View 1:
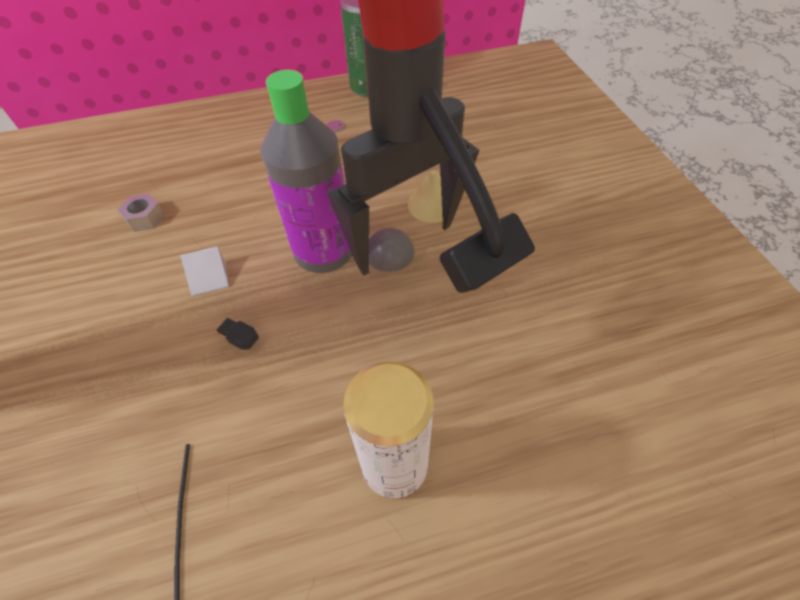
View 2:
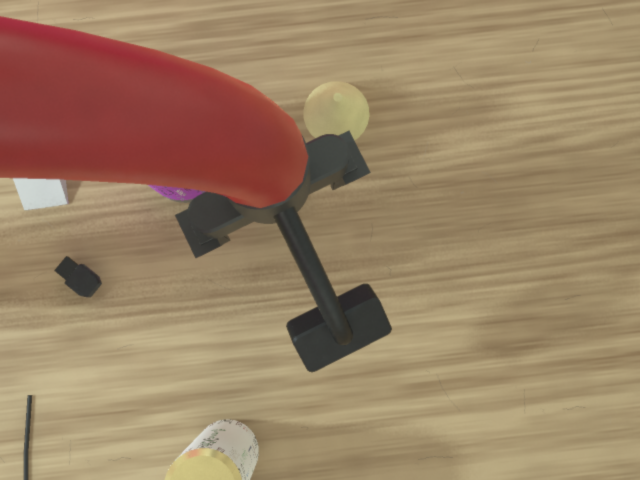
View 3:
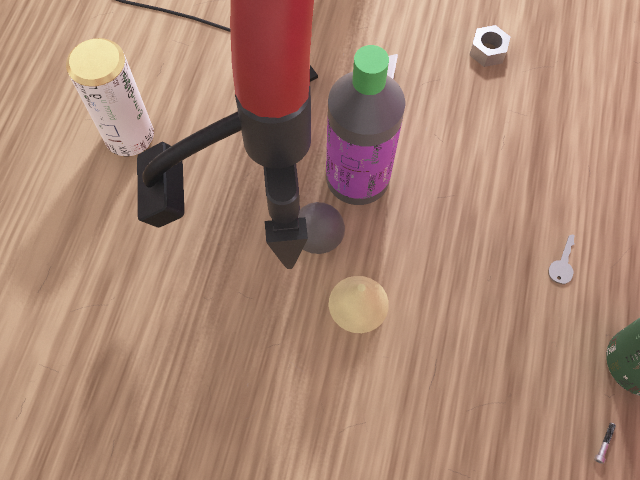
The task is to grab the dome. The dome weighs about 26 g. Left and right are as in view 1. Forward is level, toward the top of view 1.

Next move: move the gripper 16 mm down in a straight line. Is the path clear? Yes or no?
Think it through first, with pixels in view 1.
Path of the gripper's tip: (407, 250) to (407, 260)
Height above the table: 34 mm to 18 mm
Nothing is in the way.
Answer: Yes
